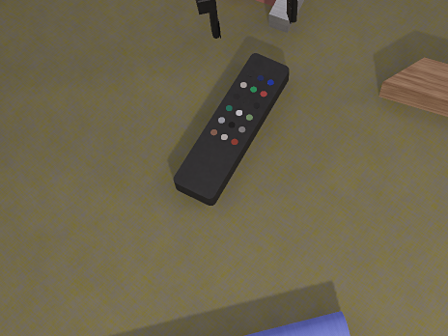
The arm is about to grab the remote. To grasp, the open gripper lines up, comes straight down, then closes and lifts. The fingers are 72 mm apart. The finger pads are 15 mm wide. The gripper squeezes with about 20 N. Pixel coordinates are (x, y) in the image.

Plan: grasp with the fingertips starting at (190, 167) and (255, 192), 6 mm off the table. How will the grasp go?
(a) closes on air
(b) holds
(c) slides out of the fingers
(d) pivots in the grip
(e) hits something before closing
e
